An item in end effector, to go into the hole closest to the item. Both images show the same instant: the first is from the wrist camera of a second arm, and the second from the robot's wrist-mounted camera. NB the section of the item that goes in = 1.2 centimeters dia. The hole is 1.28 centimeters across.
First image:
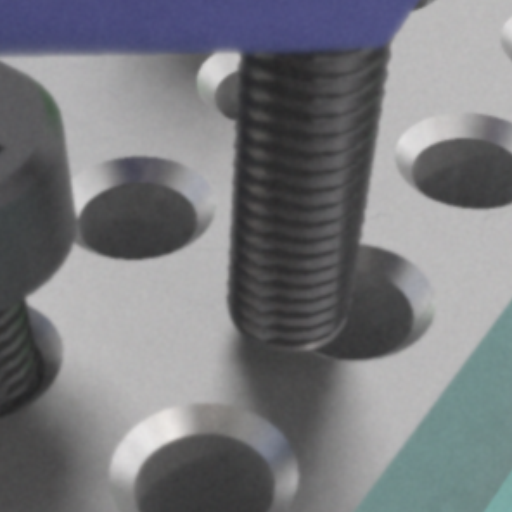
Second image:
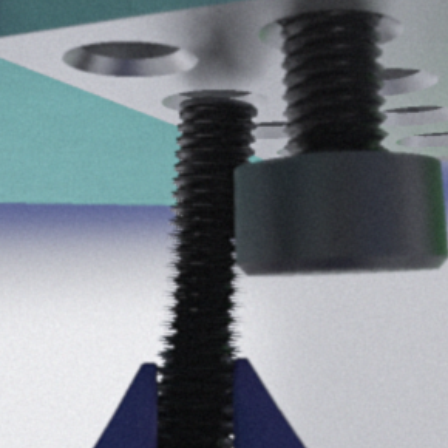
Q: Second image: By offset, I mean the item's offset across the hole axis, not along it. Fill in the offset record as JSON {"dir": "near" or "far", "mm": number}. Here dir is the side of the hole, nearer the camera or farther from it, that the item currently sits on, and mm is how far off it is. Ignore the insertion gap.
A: {"dir": "near", "mm": 7.4}
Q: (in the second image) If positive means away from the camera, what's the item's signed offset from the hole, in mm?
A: -7.4 mm
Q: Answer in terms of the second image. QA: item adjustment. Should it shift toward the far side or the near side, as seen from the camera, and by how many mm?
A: Far side, 7.4 mm
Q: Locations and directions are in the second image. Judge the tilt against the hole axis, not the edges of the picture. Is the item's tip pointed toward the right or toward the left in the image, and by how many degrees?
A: Toward the right, 5°
